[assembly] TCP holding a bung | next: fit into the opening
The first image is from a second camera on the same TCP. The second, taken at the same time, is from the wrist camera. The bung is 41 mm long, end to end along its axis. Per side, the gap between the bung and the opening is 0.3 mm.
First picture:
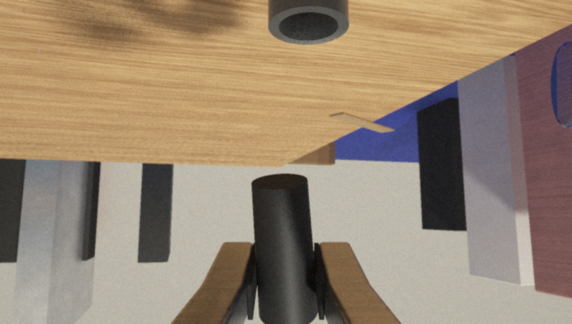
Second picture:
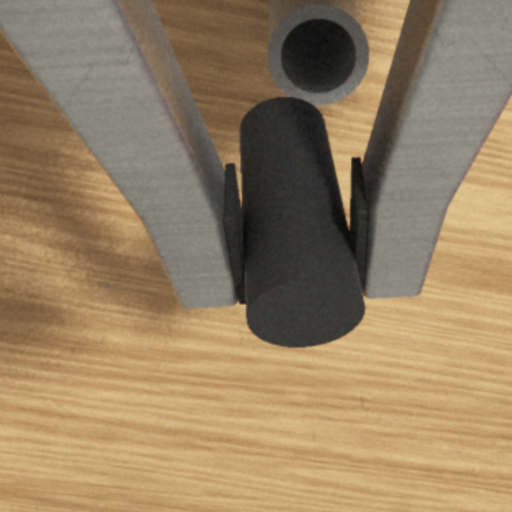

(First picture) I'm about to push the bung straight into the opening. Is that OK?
No. Tilt the bung's rear end 3 degrees left and 21 degrees toward the camera, pivoting on its tip. Shift the bung 8.4 mm right. Then guide it straight in.
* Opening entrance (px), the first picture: (308, 27)
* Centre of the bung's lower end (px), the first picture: (279, 181)
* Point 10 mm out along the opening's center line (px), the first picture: (308, 60)
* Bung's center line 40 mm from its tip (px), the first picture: (288, 308)
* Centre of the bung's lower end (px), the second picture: (282, 130)
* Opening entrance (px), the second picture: (318, 56)
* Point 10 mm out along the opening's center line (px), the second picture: (320, 69)
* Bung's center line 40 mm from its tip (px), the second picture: (305, 311)
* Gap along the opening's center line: 45.1 mm
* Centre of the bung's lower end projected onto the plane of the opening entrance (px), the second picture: (282, 59)
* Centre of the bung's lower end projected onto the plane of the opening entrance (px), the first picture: (279, 27)

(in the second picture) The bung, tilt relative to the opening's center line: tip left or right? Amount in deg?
Left, 3 degrees

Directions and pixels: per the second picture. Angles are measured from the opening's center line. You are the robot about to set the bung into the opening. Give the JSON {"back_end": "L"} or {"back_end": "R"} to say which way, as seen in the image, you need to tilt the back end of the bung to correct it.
{"back_end": "L"}
